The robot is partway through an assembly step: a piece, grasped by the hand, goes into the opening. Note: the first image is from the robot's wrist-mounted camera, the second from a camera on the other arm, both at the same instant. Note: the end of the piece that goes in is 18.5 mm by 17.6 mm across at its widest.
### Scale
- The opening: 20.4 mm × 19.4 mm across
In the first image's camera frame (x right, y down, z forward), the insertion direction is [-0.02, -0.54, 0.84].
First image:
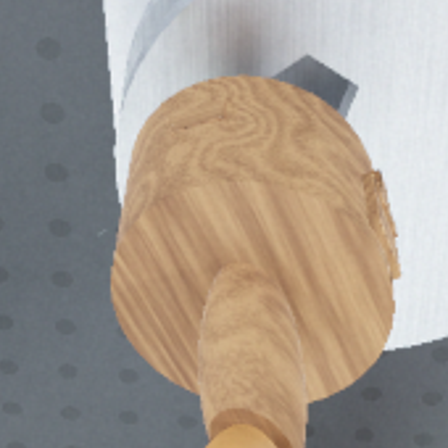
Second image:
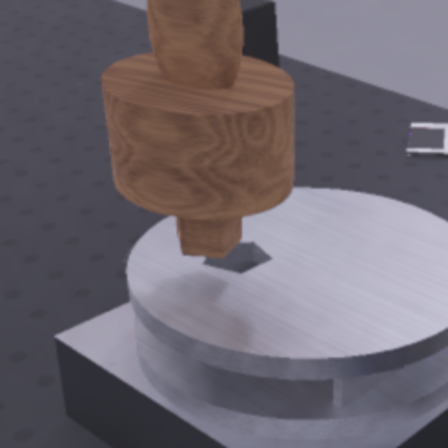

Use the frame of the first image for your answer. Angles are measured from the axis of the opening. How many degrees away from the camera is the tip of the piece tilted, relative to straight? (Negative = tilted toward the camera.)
-3°

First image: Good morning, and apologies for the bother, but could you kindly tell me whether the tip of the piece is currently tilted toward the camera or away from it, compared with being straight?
Toward

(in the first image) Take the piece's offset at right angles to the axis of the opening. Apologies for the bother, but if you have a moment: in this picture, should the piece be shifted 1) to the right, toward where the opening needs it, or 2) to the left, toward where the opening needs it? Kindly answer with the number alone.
1

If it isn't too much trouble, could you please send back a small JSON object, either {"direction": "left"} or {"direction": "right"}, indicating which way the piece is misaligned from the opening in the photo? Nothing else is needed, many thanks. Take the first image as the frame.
{"direction": "left"}

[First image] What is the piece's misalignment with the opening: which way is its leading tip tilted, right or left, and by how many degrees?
Right, 3 degrees

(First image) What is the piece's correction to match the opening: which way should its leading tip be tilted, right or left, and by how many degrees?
Left, 3 degrees

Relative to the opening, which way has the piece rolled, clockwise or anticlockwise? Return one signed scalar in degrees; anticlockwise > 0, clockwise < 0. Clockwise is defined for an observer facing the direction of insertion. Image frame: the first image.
20

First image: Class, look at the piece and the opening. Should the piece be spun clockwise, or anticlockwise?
clockwise

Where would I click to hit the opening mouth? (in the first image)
(306, 102)

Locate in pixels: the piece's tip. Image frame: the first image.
(253, 127)

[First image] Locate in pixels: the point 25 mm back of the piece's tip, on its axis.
(253, 214)

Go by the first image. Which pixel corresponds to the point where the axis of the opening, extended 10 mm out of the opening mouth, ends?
(310, 130)

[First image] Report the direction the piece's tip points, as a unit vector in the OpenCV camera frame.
[0.02, -0.59, 0.81]

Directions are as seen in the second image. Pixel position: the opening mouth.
(236, 256)

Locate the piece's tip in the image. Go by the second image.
(208, 242)

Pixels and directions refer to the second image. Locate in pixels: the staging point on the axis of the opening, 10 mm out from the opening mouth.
(235, 225)

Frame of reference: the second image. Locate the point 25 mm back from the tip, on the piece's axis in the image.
(203, 159)

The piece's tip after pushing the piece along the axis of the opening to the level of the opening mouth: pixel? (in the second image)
(209, 269)

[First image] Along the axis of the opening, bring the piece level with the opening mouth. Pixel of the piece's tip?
(251, 104)

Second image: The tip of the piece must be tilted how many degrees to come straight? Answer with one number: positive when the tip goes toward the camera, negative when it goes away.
+4°
